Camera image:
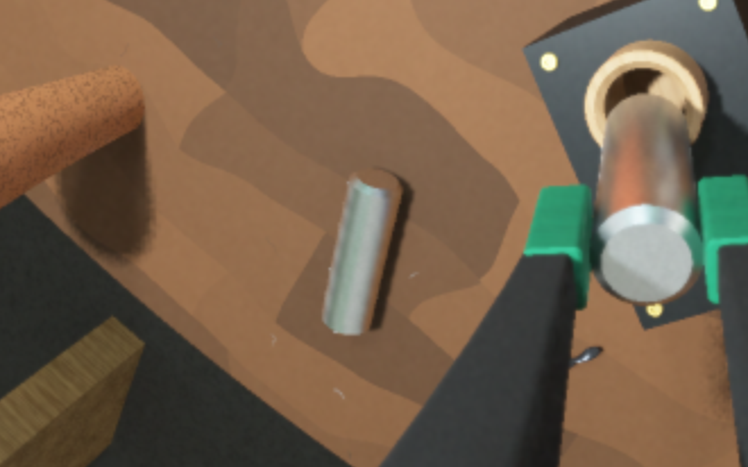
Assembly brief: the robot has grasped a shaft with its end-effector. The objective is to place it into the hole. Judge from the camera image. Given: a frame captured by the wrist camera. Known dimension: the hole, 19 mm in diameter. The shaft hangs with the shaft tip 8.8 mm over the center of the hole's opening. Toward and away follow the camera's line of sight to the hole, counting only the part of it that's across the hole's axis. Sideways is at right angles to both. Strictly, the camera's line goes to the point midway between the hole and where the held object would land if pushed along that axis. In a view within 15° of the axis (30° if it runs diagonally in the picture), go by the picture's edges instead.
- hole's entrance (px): [643, 110]
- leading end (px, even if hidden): [646, 130]
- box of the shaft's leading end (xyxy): [614, 99, 679, 160]
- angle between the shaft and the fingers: 0 degrees
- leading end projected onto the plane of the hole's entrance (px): [652, 119]
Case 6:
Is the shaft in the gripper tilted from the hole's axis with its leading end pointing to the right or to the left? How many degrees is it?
9 degrees left
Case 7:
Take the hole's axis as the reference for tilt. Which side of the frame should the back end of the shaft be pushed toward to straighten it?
Left
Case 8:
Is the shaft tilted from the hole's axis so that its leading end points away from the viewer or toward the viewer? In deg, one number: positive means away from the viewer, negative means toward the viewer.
0
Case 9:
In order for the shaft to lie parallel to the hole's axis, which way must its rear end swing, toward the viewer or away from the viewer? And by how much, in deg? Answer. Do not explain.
0 degrees
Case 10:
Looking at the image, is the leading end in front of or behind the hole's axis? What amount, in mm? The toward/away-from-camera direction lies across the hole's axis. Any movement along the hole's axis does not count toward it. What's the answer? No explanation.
1 mm behind
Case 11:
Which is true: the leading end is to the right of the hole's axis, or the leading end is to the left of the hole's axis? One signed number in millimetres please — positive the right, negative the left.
3
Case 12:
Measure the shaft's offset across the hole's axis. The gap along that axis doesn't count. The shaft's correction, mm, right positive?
-3 mm
